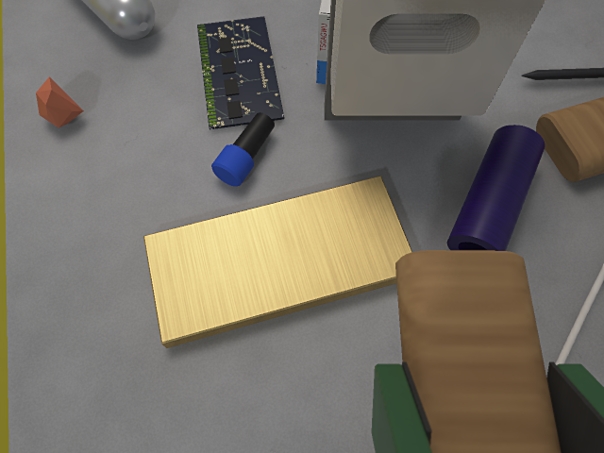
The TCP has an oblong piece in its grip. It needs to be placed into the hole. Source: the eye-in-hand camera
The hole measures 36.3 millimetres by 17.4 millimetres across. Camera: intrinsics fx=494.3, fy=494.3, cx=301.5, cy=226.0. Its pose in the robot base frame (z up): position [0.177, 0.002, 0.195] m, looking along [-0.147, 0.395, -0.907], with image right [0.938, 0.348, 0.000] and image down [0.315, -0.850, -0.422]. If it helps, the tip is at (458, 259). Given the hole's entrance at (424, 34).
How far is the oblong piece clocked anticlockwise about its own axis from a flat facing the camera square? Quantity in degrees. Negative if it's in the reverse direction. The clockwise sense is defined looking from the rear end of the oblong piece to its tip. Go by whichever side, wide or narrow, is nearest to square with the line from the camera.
-18.5

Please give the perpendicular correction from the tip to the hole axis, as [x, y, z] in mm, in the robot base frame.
[-2.6, -1.0, 6.2]

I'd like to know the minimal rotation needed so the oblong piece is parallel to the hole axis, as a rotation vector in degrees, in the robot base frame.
[0, 0, 1]

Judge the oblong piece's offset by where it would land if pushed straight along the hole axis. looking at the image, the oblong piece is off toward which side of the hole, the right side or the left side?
the right side

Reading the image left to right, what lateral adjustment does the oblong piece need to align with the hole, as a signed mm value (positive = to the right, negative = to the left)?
-0.7 mm

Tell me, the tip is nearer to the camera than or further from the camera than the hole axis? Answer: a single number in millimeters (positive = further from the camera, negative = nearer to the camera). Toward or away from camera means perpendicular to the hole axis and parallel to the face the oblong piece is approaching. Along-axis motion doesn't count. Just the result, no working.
6.8

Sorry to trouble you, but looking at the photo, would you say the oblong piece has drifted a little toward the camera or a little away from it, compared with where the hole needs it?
away

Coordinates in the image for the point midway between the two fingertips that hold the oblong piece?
(473, 397)

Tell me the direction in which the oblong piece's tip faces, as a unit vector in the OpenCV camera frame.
[0.01, -0.91, 0.42]

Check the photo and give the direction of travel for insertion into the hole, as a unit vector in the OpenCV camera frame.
[0.00, -0.91, 0.42]

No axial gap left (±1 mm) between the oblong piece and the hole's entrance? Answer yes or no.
no

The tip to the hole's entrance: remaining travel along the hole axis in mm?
77.3 mm

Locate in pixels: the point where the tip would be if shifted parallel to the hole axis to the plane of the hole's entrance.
(428, 48)
